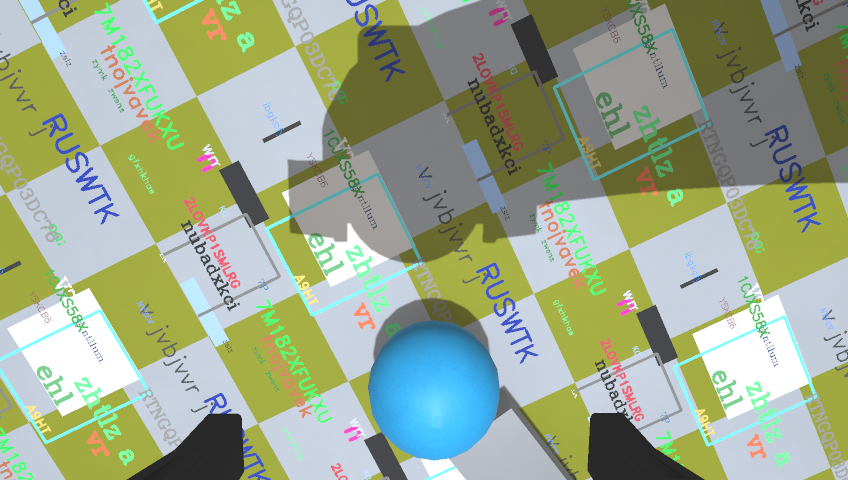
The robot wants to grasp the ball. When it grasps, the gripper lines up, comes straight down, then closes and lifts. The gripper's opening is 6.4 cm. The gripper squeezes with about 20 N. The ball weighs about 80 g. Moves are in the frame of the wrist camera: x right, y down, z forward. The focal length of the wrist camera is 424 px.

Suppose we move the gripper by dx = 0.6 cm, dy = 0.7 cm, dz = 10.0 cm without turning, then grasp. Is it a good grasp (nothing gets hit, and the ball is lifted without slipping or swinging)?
No
